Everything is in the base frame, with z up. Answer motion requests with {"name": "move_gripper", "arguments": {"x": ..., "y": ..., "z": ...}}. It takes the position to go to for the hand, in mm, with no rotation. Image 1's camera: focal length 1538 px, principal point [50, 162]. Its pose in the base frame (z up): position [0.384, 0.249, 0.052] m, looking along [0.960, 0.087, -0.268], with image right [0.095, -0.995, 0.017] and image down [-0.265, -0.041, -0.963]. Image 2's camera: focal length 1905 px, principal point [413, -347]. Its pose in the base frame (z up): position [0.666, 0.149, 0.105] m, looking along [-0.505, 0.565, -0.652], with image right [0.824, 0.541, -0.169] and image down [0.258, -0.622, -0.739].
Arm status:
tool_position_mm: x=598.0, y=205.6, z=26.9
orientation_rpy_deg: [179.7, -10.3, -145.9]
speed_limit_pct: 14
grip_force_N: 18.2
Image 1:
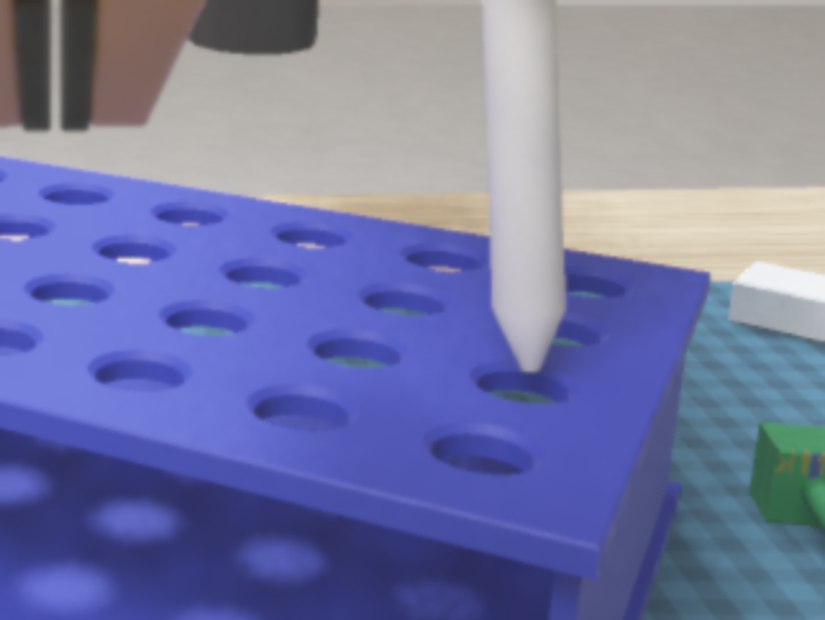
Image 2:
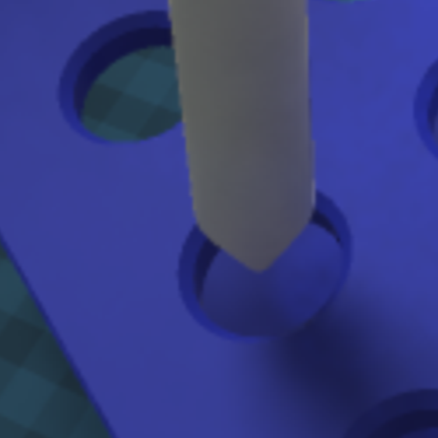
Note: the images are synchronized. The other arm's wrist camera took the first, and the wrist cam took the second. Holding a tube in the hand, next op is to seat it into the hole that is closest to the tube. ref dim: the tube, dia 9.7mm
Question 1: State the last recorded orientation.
[179.7, -10.3, -145.9]
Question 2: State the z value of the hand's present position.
26.9 mm
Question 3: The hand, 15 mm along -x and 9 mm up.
{"name": "move_gripper", "arguments": {"x": 583.0, "y": 205.6, "z": 35.9}}
